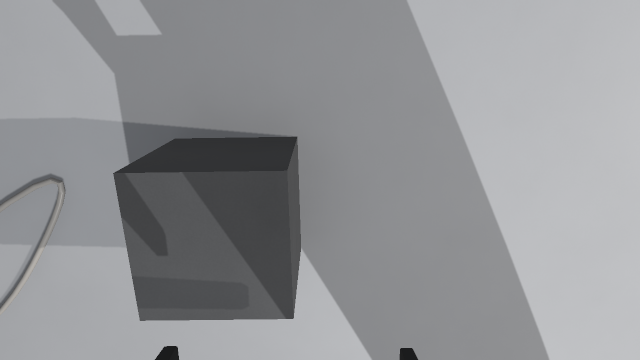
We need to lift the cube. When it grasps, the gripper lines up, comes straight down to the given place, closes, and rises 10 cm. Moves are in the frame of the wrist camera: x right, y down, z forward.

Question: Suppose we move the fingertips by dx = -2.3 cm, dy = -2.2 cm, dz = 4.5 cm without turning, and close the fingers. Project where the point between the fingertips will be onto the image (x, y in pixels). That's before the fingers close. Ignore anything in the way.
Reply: [245, 263]

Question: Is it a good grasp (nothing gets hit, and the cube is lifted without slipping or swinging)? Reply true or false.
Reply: false

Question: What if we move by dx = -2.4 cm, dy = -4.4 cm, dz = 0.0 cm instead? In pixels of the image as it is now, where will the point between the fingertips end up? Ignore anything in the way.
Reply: [217, 224]

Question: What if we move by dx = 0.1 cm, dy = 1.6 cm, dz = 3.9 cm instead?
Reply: [298, 354]

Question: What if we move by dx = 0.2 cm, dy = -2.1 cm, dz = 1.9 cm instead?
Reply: [298, 280]

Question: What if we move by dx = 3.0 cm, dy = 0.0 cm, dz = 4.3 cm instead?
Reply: [364, 314]

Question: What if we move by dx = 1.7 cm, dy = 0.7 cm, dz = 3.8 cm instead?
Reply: [334, 334]
